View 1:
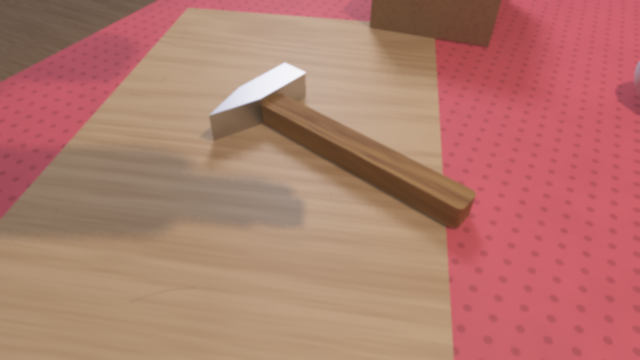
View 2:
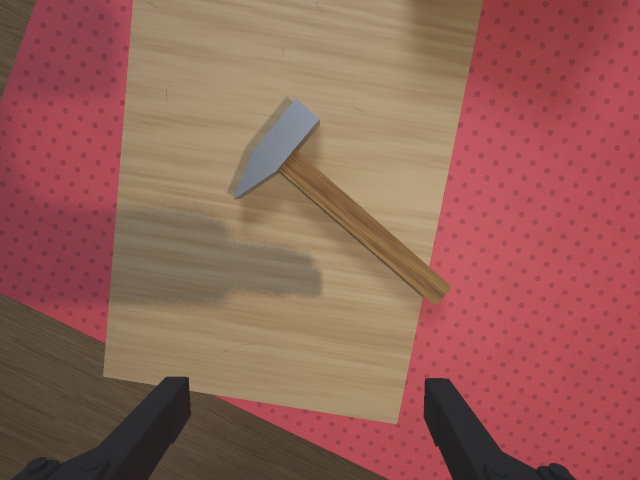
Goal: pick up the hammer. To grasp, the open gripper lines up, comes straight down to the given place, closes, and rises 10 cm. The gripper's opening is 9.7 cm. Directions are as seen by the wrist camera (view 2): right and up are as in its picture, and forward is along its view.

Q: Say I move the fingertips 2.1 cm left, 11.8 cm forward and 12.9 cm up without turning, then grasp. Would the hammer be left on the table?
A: No.
